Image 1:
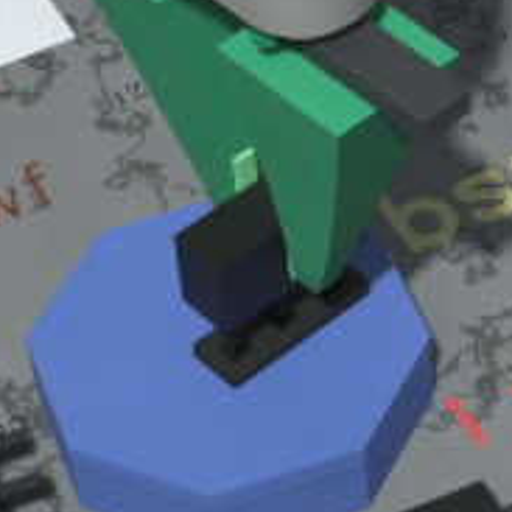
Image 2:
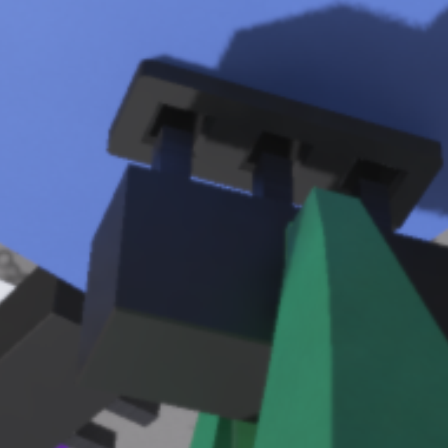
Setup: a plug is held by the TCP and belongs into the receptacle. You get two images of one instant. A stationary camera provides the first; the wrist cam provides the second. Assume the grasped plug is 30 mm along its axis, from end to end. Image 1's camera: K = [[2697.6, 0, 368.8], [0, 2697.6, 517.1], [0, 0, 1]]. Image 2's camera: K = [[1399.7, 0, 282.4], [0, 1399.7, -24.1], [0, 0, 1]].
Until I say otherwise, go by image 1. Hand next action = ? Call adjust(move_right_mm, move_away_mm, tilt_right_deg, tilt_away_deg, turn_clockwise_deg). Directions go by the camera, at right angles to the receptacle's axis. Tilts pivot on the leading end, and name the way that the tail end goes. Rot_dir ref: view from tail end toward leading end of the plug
adjust(0.6, 0.2, 0, 0, 0)
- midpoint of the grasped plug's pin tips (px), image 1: (278, 308)
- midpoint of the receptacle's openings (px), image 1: (282, 313)
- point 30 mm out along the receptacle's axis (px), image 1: (270, 209)
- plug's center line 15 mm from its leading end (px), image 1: (273, 256)
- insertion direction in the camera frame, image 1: [0.05, 0.61, 0.79]
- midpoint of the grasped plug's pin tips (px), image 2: (272, 166)
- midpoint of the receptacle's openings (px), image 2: (275, 157)
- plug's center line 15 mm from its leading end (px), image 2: (273, 269)
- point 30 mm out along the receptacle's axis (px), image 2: (276, 375)
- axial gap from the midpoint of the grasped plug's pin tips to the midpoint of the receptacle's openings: 1.8 mm
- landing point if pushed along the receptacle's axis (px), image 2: (272, 154)
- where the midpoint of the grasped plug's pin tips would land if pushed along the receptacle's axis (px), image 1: (279, 314)
